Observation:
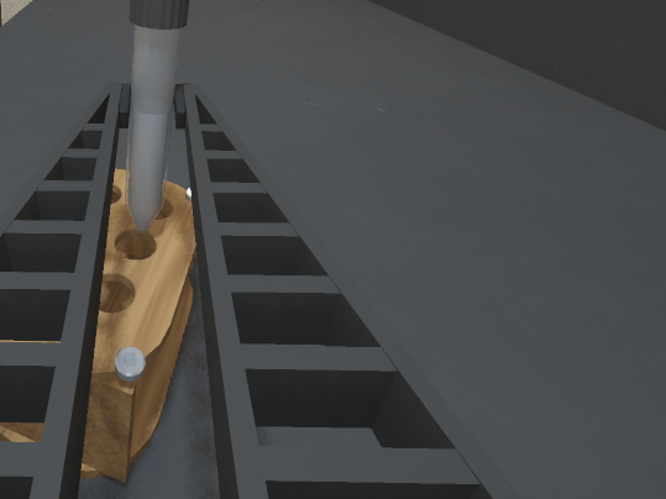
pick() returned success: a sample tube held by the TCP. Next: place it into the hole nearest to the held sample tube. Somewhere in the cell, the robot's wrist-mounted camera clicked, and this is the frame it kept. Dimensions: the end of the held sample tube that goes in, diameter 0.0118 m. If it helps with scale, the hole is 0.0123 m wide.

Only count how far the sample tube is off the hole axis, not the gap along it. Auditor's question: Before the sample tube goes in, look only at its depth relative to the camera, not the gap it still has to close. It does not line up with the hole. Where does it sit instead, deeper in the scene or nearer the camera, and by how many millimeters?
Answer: Deeper in the scene, 5.5 mm
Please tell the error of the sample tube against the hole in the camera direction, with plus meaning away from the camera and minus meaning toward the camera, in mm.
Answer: +5.5 mm
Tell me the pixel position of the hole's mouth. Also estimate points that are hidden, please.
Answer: [135, 243]
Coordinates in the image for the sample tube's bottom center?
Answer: [142, 230]
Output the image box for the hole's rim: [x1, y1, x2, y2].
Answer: [114, 228, 156, 259]
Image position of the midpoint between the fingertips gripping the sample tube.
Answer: [152, 91]
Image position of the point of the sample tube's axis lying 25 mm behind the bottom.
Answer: [147, 160]
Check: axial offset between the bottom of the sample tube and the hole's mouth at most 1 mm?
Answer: Yes
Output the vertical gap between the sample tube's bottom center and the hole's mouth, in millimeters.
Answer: 0.2
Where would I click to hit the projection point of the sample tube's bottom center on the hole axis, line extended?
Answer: [135, 242]
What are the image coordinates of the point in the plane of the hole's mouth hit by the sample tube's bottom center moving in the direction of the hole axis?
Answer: [142, 230]
